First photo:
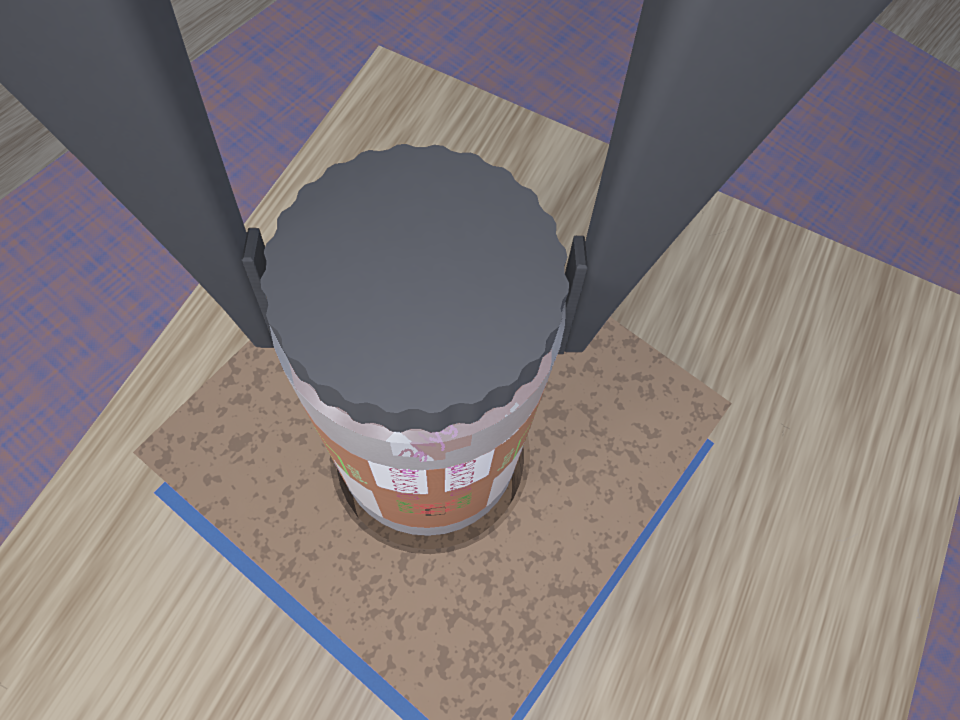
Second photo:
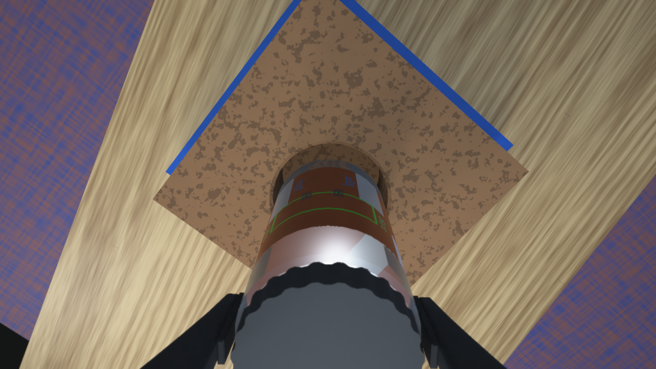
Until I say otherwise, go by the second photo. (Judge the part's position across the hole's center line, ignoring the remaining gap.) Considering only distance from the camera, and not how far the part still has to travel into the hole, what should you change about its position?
Move it closer to the camera
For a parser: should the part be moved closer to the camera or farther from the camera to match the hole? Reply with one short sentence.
It should be moved closer to the camera.
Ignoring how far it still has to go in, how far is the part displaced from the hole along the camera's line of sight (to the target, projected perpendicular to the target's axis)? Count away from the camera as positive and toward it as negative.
+2 mm
